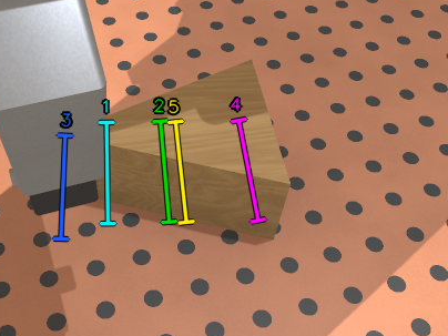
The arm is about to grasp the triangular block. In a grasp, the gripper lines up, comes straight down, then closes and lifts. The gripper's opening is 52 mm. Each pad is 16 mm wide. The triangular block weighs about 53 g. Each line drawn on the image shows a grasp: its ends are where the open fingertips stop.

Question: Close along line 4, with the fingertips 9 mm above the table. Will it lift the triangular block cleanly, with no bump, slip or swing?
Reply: No
